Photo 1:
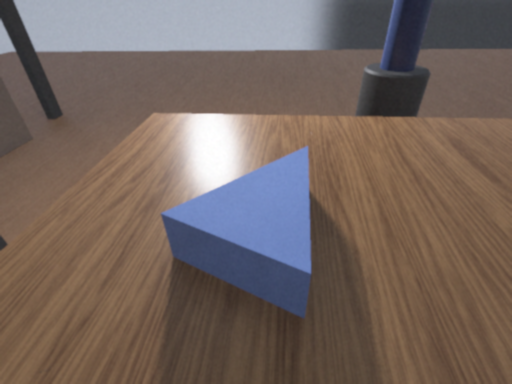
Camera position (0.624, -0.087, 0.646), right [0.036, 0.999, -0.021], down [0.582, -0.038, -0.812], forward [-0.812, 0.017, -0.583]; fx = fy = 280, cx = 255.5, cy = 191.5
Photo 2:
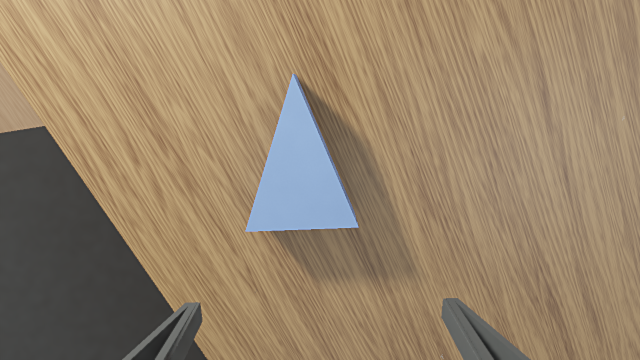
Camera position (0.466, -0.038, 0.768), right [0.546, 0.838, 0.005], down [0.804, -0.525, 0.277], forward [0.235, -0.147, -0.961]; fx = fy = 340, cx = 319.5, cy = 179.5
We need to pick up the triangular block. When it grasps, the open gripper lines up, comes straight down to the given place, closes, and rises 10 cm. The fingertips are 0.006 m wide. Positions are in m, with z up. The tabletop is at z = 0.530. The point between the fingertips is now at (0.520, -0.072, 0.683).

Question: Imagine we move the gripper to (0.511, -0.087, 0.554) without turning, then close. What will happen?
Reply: It's held firmly, and lifts cleanly.

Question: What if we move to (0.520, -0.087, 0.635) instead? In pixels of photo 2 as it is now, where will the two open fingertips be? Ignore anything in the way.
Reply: (211, 255) and (373, 252)

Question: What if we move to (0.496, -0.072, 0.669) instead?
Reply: (169, 226) and (392, 222)

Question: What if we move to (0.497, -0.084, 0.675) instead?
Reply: (130, 257) and (361, 253)
